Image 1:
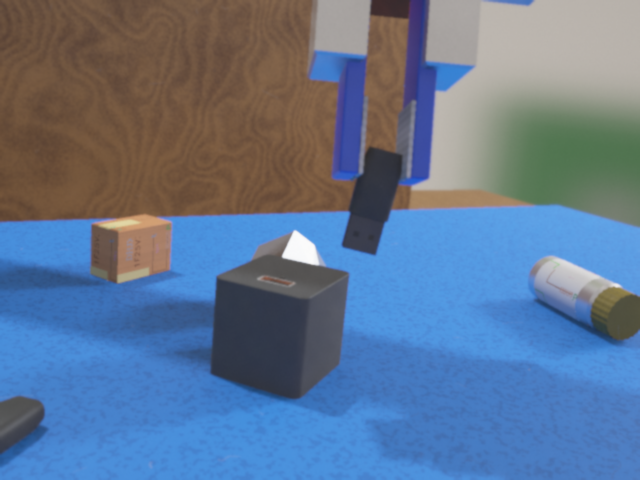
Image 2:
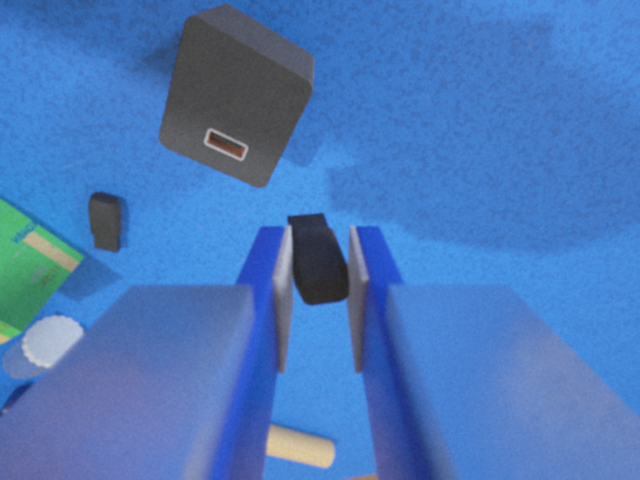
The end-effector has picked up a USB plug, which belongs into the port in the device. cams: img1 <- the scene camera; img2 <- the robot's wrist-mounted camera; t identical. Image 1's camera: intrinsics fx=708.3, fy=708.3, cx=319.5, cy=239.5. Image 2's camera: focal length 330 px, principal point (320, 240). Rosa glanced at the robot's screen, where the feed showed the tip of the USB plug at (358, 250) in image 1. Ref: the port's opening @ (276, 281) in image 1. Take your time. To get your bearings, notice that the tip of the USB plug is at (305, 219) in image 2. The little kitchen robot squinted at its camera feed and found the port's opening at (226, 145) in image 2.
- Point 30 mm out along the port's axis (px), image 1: (282, 201)
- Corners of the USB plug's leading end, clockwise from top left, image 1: (340, 245), (374, 253), (376, 256), (342, 247)
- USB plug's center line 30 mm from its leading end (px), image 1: (381, 165)
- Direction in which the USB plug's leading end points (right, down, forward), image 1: [-0.26, 0.96, 0.12]
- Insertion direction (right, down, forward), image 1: [-0.09, 0.97, 0.24]
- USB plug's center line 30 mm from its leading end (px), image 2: (321, 278)
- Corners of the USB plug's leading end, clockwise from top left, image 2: (286, 215), (323, 212), (323, 224), (287, 227)
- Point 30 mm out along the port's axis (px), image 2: (201, 191)
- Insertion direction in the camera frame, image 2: [0.00, -0.64, 0.77]
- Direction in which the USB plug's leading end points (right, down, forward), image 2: [-0.17, -0.54, 0.82]
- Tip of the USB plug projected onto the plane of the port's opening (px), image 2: (307, 190)
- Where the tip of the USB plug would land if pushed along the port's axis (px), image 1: (352, 301)
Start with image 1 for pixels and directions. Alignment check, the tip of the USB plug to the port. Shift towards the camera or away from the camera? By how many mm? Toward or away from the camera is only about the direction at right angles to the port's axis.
Away, 15.1 mm
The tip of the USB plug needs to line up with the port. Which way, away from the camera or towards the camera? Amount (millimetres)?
Away, 15.1 mm
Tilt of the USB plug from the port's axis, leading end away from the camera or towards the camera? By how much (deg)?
Towards, 7°
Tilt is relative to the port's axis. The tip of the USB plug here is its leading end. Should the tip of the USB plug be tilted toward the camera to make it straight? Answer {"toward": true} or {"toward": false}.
{"toward": false}
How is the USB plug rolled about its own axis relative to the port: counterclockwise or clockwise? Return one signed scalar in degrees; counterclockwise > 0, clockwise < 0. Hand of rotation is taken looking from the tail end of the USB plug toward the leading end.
28
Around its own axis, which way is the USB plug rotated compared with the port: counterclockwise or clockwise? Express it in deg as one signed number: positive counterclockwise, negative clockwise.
28
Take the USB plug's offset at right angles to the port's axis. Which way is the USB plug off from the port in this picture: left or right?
right
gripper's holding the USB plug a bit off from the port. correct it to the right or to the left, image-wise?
to the left
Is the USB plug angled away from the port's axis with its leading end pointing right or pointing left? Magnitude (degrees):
Left, 9°
